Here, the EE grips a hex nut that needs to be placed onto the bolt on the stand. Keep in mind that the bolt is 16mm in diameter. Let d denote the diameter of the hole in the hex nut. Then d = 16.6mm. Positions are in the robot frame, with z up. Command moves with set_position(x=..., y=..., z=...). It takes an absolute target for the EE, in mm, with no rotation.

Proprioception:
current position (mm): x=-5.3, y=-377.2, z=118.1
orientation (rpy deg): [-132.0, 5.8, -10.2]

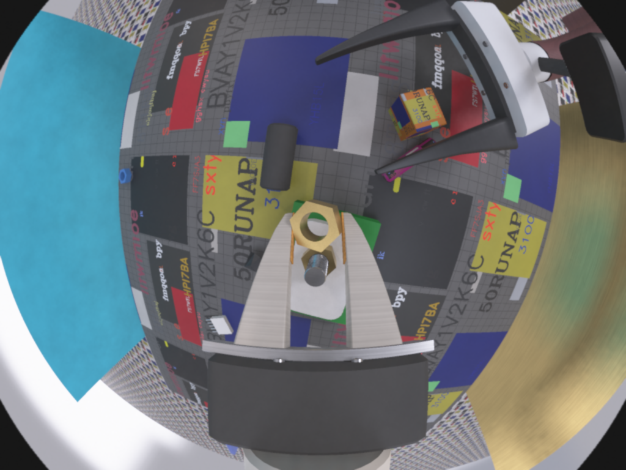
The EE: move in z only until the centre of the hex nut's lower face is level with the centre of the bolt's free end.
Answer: set_position(x=-5.3, y=-377.2, z=110.6)
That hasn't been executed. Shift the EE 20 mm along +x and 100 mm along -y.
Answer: set_position(x=14.7, y=-477.2, z=118.1)
